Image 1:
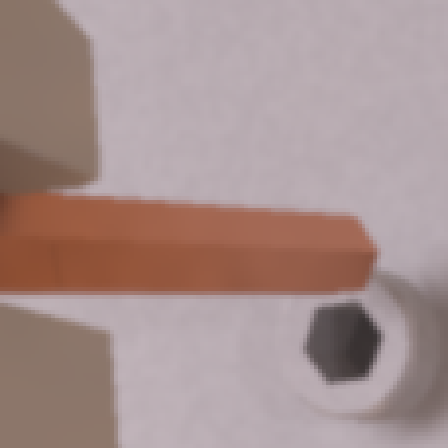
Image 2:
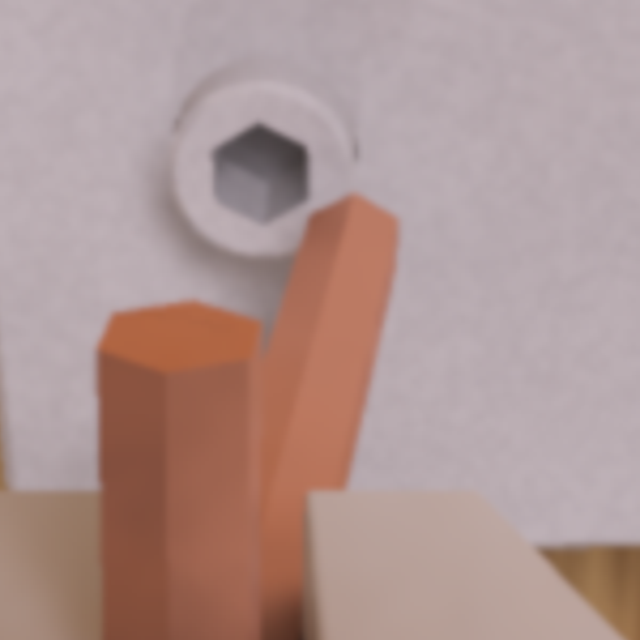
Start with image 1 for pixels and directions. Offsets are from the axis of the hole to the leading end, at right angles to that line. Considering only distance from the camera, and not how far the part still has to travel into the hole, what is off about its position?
It is too close to the camera
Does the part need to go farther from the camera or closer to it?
Farther from the camera, by 0.7 mm.
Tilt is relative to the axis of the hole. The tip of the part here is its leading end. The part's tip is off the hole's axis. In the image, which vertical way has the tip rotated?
Up
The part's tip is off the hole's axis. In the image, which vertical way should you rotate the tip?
Down
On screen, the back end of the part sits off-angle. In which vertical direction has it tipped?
Down
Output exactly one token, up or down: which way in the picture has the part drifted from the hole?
up
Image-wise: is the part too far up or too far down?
Too far up
